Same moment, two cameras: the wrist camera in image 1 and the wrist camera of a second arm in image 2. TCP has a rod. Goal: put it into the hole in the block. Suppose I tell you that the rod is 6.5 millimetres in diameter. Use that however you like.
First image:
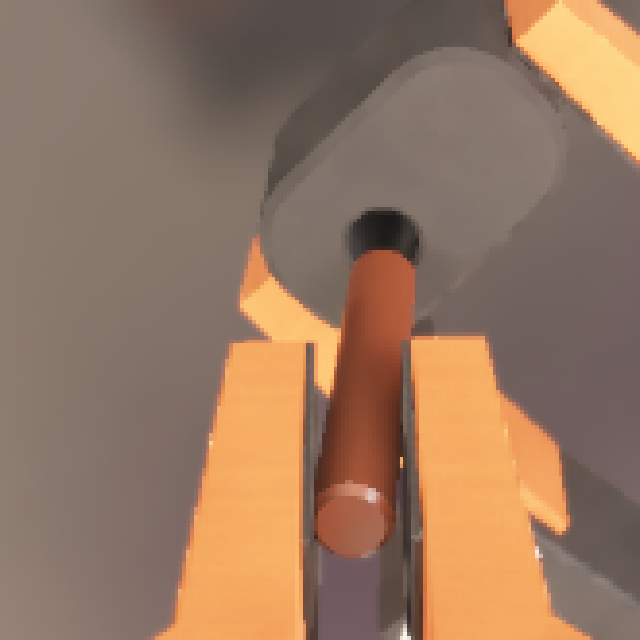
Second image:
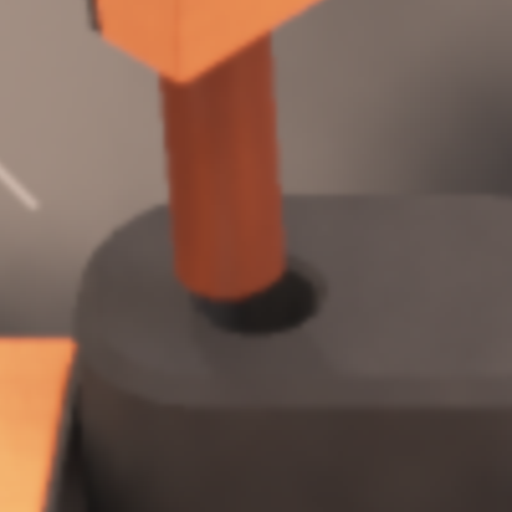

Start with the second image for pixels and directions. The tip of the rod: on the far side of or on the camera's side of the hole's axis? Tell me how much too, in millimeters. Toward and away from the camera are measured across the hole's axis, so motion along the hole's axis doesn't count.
camera's side, 2 mm

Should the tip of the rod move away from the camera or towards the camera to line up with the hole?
away
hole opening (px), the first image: (382, 244)
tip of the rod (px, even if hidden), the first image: (383, 276)
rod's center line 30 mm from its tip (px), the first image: (360, 451)
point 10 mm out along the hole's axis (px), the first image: (382, 292)
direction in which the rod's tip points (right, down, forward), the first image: [0.05, -0.27, 0.96]
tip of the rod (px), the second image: (230, 274)
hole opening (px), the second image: (258, 291)
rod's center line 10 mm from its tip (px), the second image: (220, 126)
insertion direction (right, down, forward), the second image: [0.00, 0.91, 0.42]
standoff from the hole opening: 2 mm
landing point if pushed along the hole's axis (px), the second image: (231, 308)
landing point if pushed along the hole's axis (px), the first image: (383, 264)
